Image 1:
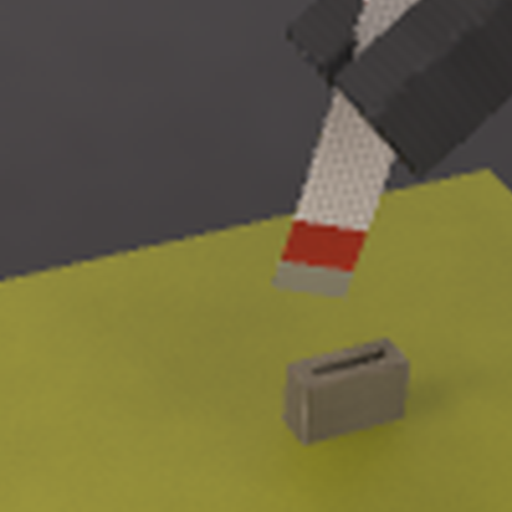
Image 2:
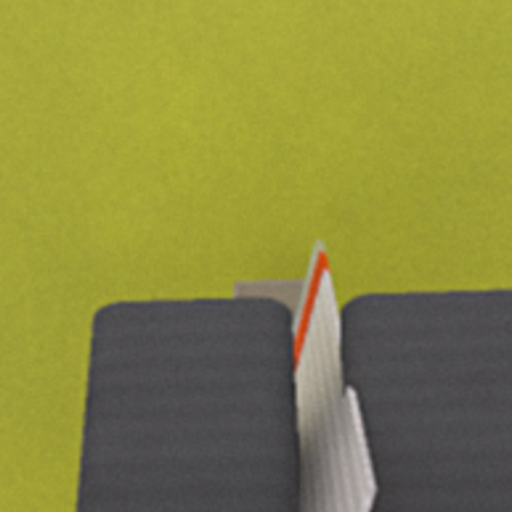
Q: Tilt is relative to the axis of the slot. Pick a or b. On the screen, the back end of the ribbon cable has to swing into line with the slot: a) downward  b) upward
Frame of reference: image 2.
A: b

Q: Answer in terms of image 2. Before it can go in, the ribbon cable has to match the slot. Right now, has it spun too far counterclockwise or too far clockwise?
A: clockwise

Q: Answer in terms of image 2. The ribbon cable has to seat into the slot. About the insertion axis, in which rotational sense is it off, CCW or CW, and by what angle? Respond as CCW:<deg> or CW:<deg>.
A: CW:16

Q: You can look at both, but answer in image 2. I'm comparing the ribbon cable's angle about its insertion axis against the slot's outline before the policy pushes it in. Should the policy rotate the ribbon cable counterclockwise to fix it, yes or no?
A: Yes.

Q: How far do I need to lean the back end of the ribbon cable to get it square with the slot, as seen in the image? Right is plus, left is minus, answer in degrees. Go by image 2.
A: -2°

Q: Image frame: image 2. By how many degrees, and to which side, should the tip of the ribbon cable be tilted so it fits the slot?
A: 2° to the right

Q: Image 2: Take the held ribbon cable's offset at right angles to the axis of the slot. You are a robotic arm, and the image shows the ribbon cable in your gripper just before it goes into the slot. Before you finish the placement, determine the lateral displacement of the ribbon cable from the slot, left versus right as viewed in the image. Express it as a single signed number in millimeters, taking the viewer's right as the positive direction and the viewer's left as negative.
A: +2 mm

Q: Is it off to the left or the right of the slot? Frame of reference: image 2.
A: right

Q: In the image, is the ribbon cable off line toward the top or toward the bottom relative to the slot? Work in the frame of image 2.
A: Toward the top

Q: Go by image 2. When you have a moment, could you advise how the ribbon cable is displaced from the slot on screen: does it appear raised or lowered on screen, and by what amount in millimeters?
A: Raised, 6 mm

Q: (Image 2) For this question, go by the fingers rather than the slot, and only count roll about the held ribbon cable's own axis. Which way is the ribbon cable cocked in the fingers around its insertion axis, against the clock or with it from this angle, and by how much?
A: With the clock, 16°

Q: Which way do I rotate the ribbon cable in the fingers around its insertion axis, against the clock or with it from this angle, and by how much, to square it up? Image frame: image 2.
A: Against the clock, 16°

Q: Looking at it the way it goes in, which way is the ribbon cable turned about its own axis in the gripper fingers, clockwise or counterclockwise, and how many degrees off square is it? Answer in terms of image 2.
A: 16° clockwise
